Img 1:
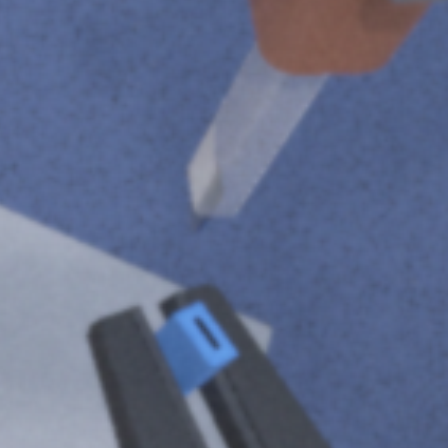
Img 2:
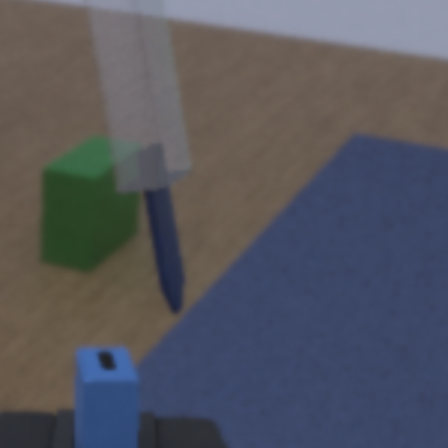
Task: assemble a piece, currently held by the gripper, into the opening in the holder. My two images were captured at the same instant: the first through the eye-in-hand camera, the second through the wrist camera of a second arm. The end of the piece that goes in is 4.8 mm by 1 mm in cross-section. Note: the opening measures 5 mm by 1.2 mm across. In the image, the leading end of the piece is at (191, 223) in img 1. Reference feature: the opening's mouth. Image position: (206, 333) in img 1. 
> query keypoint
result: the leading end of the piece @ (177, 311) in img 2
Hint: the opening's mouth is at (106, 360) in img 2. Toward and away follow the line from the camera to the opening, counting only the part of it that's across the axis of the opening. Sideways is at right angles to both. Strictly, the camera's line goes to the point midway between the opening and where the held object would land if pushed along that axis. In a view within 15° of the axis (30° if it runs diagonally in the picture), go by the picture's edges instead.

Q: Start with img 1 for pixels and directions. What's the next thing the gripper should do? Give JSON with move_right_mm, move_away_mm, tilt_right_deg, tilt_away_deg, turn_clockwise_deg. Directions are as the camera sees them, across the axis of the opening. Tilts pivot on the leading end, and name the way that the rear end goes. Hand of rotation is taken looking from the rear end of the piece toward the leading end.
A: {"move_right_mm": 10.9, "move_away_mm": -11.5, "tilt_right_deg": 3, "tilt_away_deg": 11, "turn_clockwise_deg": -28}
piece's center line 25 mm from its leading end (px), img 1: (236, 148)
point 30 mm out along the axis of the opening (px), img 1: (315, 235)
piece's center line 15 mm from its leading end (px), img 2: (150, 152)
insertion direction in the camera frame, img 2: [-0.03, 0.99, 0.16]
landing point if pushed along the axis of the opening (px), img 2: (177, 314)
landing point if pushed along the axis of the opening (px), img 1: (190, 224)
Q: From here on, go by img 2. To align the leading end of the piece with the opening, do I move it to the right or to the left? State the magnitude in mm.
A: left, 5.9 mm
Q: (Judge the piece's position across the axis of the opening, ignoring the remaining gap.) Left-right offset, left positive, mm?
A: -5.9 mm
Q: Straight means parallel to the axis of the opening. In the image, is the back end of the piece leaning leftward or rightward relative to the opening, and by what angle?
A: Leftward, 11°
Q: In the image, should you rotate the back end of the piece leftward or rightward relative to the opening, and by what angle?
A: Rightward, 11°
